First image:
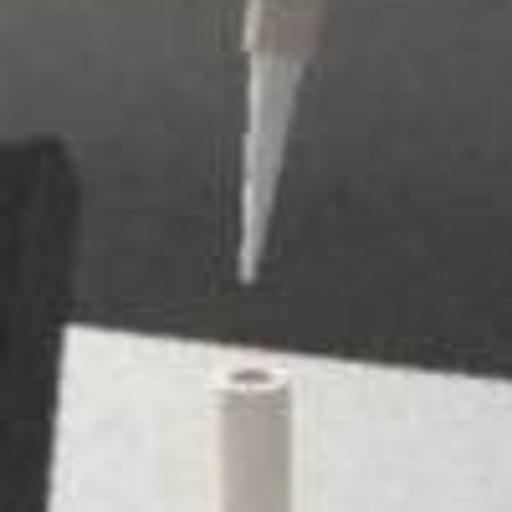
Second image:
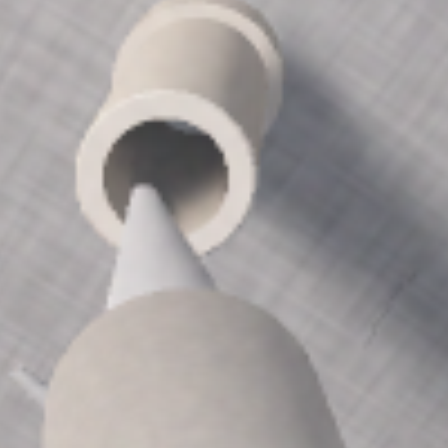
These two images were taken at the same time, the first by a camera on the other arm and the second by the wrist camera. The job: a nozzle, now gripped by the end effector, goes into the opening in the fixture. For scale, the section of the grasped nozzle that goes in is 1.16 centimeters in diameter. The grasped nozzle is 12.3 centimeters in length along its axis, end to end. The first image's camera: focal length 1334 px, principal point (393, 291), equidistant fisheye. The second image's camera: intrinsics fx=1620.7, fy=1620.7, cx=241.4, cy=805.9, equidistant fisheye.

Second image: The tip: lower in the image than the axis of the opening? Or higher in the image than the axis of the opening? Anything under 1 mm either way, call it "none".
Higher
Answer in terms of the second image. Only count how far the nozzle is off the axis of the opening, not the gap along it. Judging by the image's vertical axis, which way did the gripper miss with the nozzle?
Up
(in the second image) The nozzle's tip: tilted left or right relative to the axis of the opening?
Left
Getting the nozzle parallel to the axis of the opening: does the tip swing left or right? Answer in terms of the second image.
Right
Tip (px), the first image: (247, 280)
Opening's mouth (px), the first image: (251, 376)
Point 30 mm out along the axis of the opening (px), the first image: (250, 252)
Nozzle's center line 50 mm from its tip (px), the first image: (276, 68)
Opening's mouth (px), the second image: (165, 178)
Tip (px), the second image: (144, 197)
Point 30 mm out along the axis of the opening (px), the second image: (138, 261)
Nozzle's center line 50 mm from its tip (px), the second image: (179, 397)
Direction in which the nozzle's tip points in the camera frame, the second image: [-0.10, -0.58, 0.81]
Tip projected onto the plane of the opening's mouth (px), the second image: (164, 143)
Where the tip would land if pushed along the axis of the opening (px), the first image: (248, 372)
